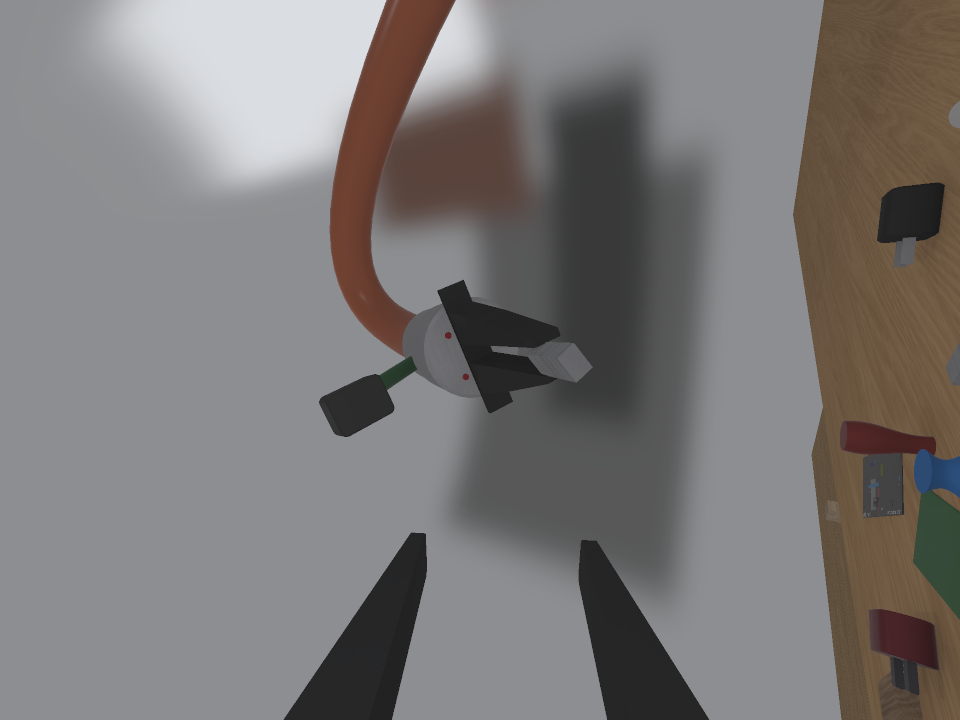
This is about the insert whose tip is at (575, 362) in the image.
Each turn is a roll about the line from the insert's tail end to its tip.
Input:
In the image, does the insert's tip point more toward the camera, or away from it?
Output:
toward
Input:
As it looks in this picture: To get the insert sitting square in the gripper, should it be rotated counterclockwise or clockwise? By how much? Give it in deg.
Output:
17.2 degrees clockwise
